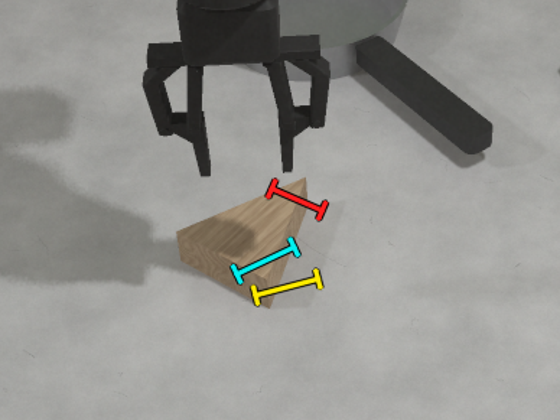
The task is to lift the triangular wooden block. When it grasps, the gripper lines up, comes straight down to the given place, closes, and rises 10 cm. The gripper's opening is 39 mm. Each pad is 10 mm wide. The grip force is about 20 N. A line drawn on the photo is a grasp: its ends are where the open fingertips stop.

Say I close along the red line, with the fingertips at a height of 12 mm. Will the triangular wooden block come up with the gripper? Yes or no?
Yes
